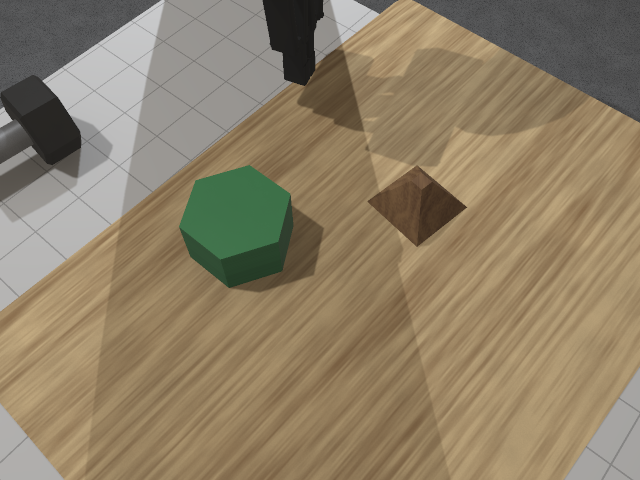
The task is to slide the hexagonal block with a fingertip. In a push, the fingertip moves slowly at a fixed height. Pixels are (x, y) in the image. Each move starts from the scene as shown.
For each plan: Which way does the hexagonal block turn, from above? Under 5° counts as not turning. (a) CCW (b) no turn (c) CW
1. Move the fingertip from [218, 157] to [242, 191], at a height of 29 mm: c
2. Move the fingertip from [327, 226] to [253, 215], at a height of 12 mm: a
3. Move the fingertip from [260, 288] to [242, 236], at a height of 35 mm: b
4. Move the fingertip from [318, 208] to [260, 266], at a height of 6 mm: c
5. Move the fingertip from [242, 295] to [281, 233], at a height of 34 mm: a
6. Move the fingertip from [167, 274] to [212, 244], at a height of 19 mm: b
